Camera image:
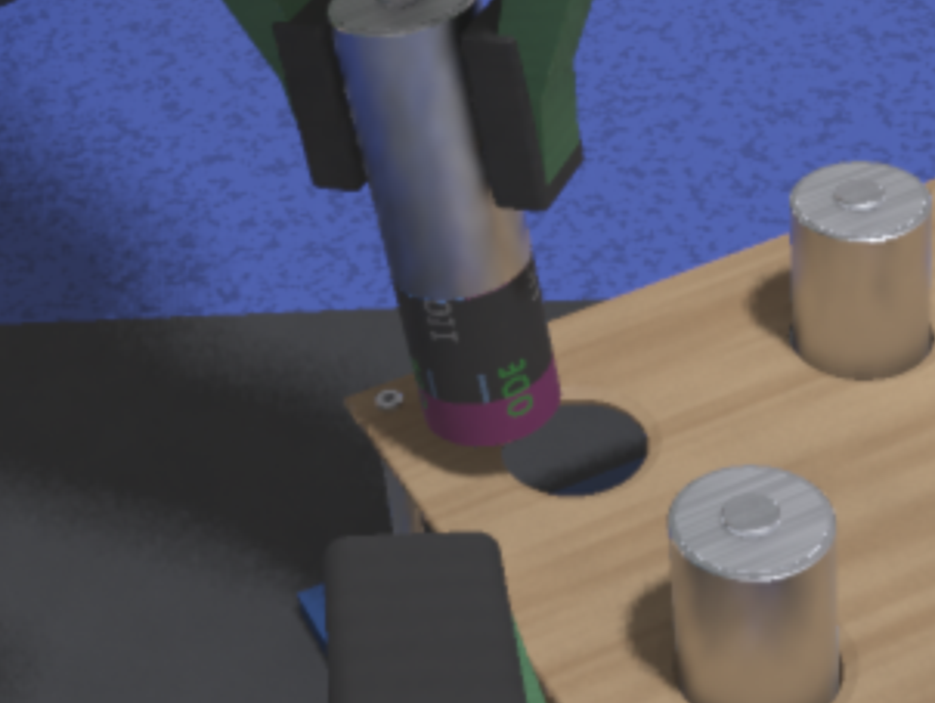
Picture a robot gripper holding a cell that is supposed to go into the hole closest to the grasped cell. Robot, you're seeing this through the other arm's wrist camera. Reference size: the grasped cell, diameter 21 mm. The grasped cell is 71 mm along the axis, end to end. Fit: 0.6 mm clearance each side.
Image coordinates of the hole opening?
(574, 441)
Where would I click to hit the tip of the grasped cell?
(492, 403)
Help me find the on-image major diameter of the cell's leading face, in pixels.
139
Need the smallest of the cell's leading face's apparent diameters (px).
85
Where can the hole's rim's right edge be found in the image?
(648, 435)
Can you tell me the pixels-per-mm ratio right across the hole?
6.7
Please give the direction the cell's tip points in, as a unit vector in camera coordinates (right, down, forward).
[0.22, 0.86, 0.47]
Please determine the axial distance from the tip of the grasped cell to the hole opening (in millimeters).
7.1
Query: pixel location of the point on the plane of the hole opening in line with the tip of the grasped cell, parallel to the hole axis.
(496, 439)
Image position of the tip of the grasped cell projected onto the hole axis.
(570, 405)
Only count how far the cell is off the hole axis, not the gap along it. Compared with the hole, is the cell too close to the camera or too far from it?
Too far
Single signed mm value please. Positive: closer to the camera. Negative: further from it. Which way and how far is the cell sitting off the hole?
-2.1
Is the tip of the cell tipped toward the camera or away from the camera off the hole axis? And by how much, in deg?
2.4 degrees toward
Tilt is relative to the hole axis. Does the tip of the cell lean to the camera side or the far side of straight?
It leans to the camera side, by 2.4°.
